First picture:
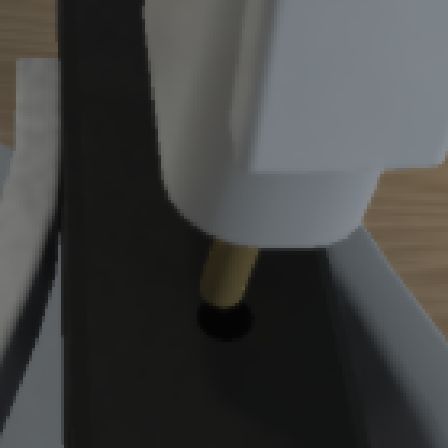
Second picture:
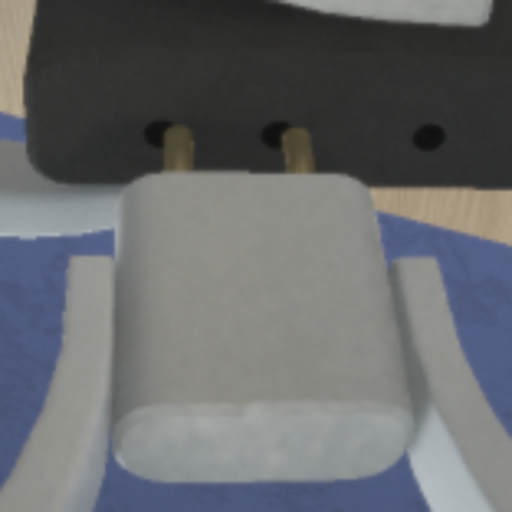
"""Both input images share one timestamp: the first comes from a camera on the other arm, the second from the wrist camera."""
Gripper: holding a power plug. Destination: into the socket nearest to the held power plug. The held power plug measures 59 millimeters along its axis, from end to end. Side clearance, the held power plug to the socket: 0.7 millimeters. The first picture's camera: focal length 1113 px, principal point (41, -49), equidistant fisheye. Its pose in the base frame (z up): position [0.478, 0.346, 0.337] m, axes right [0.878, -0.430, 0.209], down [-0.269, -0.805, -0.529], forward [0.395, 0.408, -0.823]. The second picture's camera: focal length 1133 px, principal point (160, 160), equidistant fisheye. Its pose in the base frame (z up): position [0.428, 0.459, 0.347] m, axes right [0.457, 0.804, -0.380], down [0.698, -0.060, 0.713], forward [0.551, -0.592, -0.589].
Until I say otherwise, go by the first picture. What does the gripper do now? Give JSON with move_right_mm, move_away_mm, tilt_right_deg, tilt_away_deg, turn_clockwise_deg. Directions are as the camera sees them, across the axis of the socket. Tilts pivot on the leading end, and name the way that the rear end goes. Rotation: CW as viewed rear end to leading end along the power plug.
{"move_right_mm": 0.9, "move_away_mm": -2.7, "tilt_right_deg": -6, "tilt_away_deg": -2, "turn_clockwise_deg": 0}
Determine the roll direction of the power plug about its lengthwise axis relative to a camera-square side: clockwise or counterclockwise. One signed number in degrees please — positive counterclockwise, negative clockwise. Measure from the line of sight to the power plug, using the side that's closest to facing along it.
19
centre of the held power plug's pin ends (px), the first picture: (209, 223)
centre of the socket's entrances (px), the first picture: (214, 245)
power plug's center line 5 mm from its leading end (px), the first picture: (219, 191)
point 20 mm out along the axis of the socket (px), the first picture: (236, 103)
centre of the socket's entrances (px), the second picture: (219, 134)
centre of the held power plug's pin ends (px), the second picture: (237, 134)
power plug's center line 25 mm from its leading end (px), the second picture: (247, 250)
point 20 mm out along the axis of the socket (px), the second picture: (226, 215)
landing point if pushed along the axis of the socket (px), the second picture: (237, 133)
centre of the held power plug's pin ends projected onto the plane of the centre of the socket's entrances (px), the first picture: (209, 225)
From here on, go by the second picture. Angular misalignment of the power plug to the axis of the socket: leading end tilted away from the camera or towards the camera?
towards
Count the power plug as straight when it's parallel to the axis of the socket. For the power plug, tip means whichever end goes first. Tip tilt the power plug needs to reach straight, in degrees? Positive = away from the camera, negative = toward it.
+6°
